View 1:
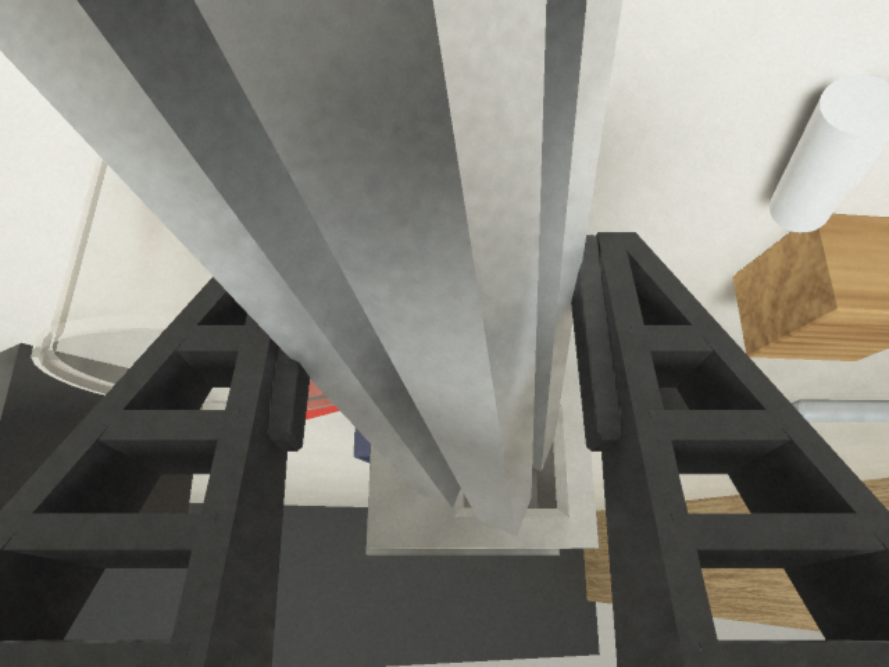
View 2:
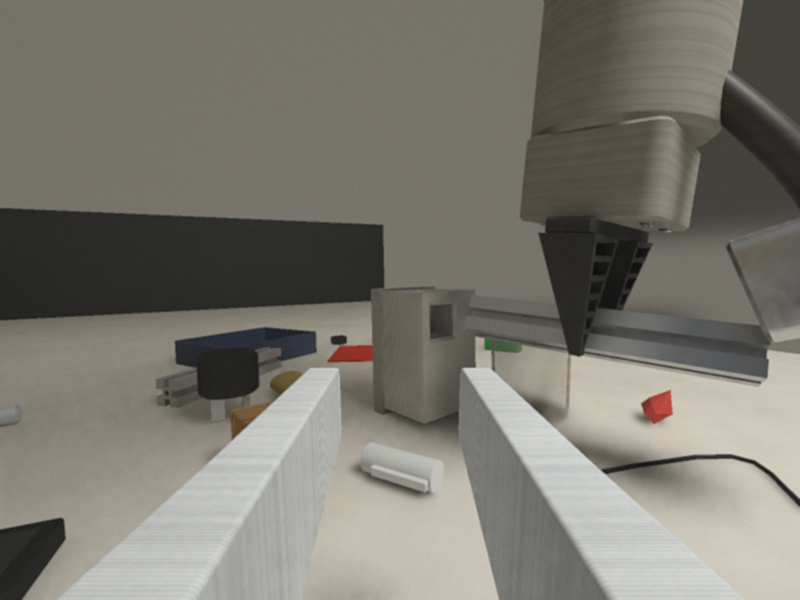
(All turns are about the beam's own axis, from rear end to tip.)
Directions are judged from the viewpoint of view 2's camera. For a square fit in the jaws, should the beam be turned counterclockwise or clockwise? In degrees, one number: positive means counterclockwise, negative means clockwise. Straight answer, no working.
+24
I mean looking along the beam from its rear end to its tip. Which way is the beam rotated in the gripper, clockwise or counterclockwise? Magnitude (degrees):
Clockwise, 24°
